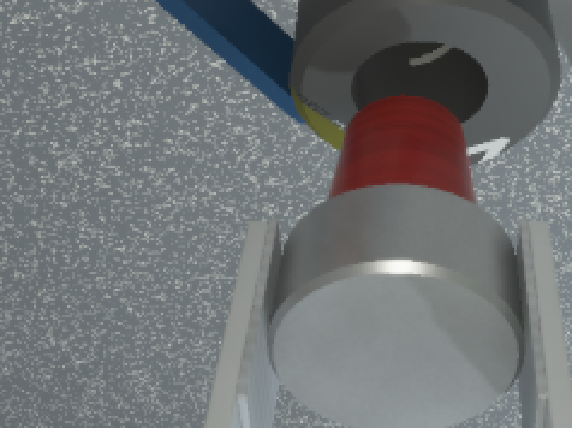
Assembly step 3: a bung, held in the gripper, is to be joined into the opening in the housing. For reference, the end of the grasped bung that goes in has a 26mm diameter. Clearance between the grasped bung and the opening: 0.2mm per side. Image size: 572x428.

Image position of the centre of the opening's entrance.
(419, 89)
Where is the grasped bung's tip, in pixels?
(404, 142)
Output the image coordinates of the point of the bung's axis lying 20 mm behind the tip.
(401, 232)
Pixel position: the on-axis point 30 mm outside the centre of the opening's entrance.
(424, 232)
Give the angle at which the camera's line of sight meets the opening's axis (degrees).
49
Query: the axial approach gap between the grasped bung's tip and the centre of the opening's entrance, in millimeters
12
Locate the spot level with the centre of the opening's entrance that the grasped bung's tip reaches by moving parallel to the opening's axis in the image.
(404, 90)
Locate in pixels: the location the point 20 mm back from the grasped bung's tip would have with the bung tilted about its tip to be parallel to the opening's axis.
(406, 244)
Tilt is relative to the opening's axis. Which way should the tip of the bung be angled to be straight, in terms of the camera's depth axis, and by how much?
Toward the camera, 9°
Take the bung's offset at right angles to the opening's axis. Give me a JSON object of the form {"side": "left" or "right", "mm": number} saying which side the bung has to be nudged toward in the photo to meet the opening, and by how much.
{"side": "right", "mm": 3}
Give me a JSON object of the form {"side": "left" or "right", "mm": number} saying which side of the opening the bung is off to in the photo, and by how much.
{"side": "left", "mm": 3}
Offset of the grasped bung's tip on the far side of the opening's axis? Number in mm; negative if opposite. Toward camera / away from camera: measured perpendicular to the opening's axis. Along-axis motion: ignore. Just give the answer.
0
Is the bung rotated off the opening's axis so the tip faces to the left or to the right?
Right
